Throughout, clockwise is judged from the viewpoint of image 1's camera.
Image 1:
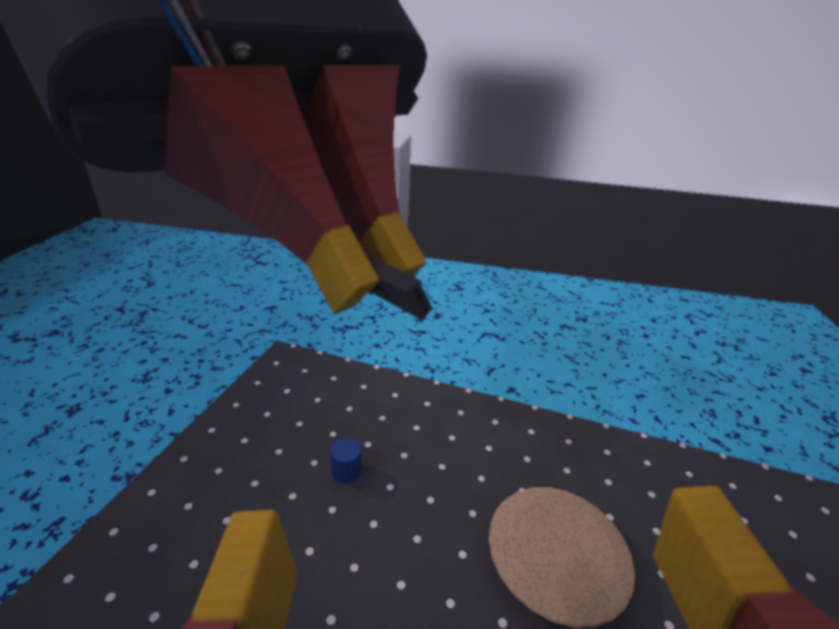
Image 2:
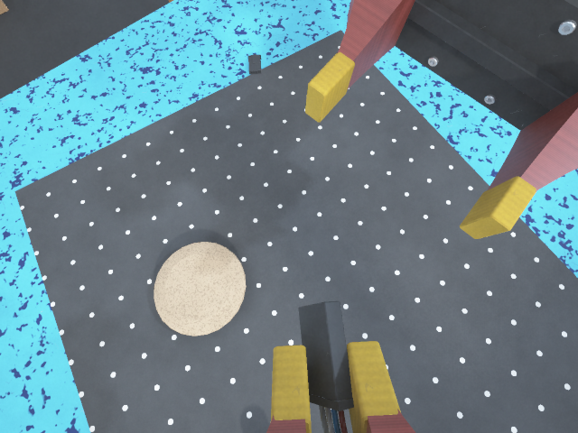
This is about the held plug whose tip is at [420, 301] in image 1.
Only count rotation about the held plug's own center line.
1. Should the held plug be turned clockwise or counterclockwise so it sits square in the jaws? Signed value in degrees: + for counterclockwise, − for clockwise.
-29

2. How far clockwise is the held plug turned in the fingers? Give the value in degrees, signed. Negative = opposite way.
-29
